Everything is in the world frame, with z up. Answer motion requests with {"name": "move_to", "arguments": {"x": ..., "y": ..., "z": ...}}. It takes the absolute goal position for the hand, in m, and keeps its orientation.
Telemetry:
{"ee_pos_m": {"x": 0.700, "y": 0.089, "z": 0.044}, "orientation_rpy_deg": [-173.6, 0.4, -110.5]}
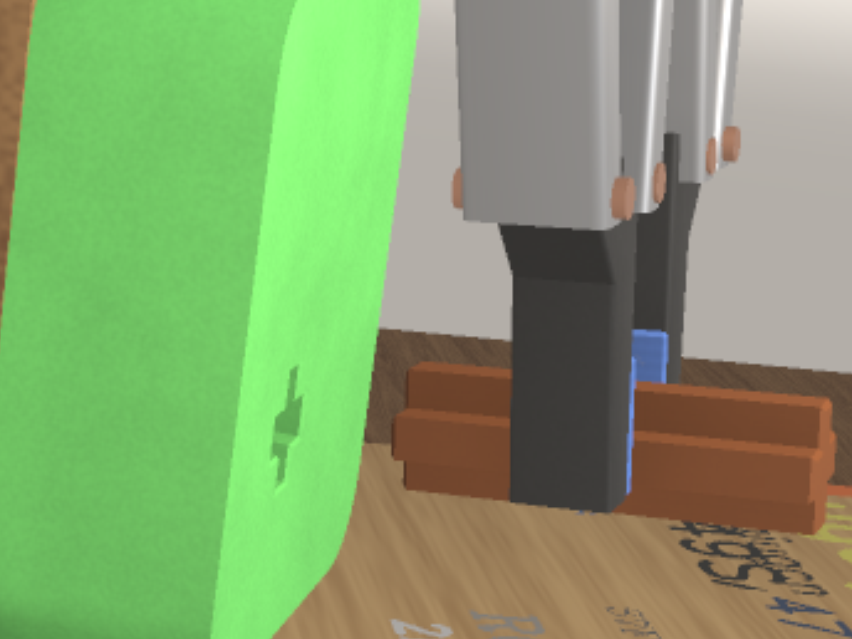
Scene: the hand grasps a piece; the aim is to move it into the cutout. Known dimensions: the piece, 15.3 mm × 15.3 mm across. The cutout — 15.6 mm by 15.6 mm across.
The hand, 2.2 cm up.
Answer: {"name": "move_to", "arguments": {"x": 0.700, "y": 0.089, "z": 0.066}}
